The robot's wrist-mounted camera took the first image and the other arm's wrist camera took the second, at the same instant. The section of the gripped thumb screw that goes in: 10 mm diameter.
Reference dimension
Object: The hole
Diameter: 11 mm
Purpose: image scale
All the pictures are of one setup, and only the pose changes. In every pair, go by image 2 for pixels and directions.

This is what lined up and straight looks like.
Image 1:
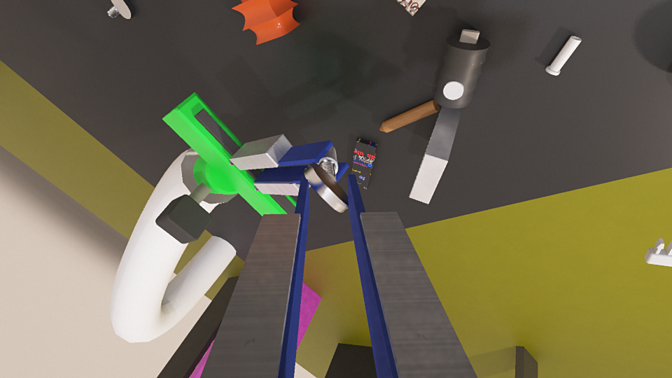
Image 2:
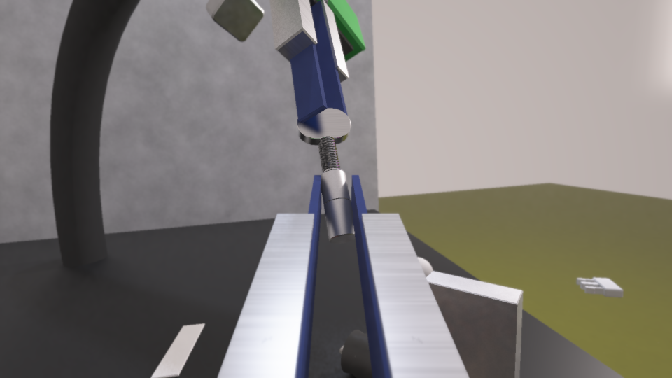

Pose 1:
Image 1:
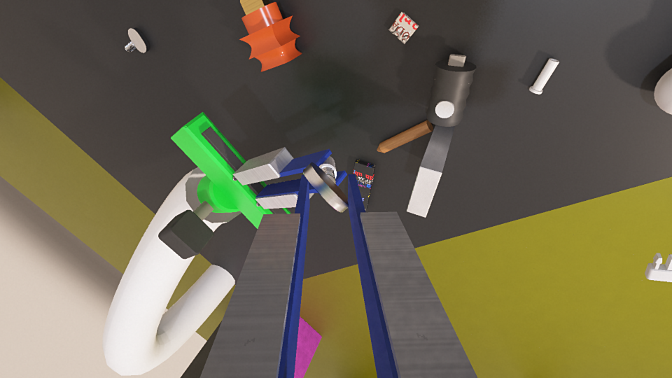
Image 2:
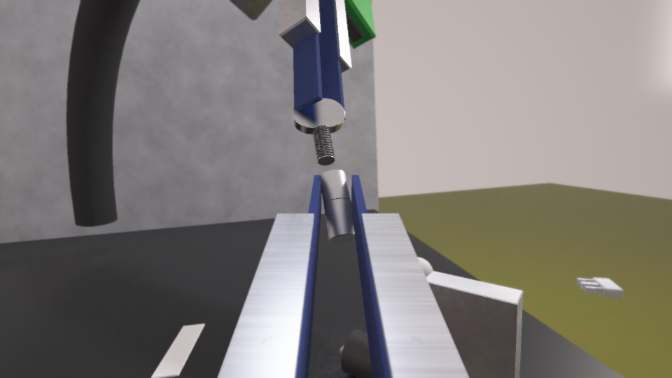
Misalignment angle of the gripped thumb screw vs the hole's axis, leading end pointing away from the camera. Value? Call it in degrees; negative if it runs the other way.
0.5
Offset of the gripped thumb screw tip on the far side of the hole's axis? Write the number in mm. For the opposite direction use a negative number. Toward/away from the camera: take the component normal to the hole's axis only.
1.5

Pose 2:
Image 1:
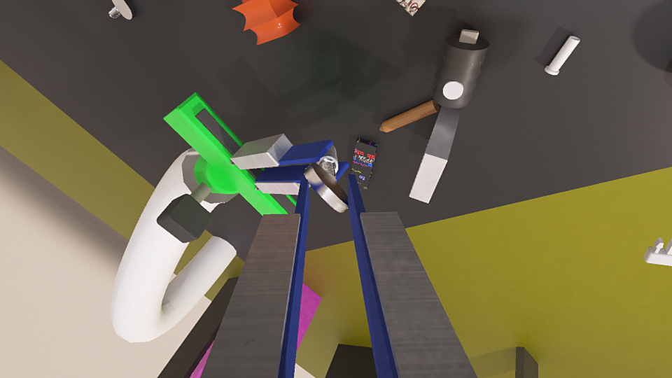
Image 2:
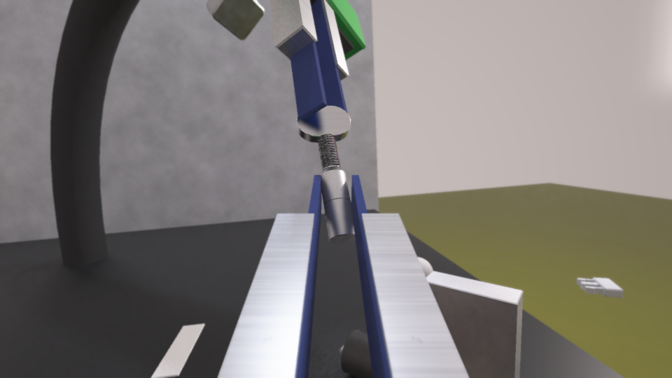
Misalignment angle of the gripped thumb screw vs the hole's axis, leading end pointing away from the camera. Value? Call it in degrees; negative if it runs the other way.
0.1
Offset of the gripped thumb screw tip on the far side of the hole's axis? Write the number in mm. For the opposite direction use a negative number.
-0.3

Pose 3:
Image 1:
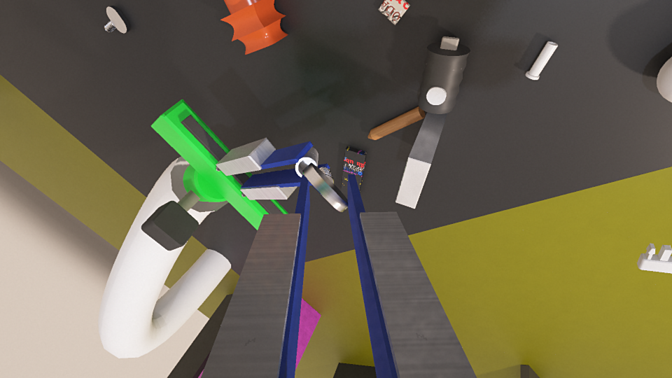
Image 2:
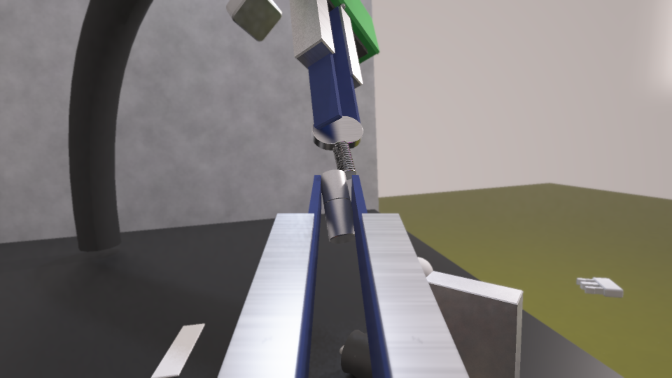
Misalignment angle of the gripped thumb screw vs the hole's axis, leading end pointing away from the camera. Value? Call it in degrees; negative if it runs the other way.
-4.6
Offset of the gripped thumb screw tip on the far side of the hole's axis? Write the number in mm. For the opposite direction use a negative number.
7.7

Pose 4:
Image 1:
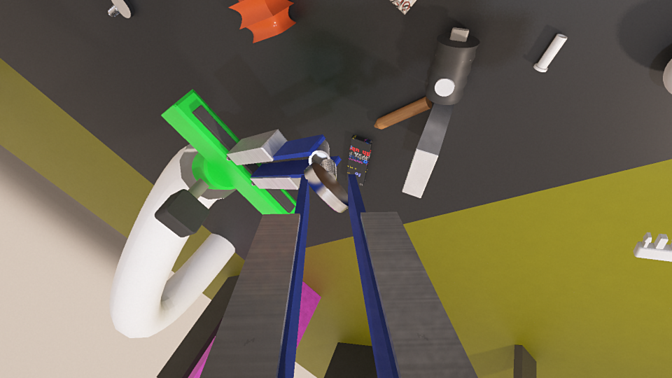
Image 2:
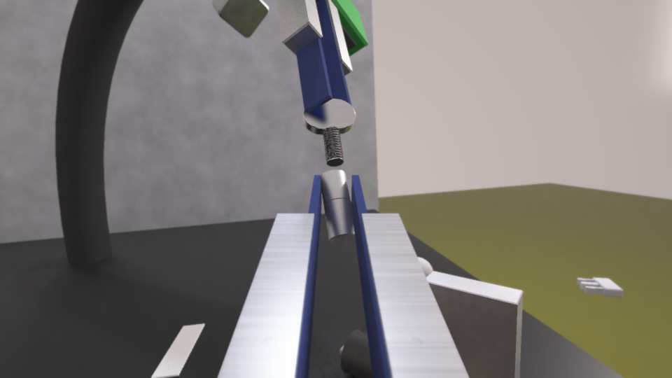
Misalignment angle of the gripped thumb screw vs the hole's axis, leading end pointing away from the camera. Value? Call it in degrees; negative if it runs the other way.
2.5
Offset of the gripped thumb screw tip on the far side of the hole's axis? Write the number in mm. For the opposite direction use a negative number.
4.7
